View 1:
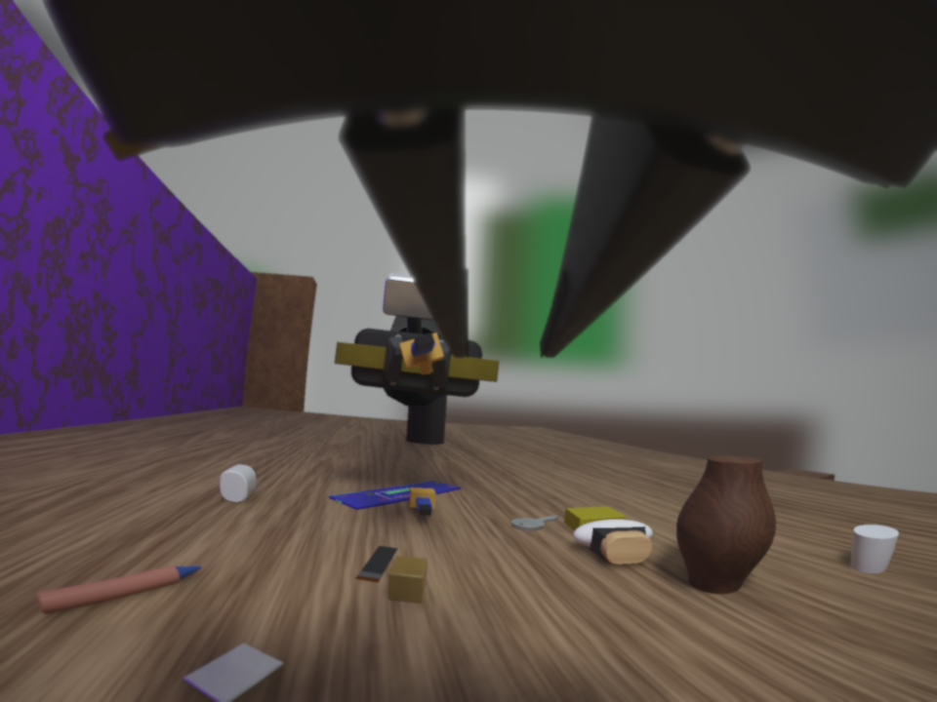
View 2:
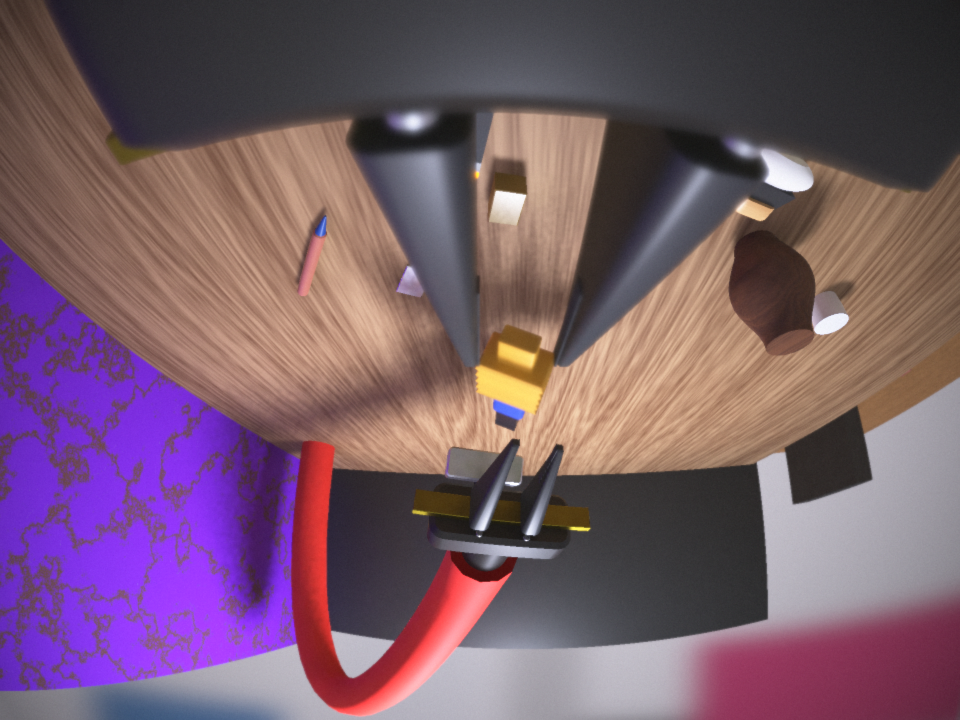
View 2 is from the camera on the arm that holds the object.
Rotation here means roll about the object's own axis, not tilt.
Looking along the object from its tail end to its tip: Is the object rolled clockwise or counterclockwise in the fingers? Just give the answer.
Clockwise
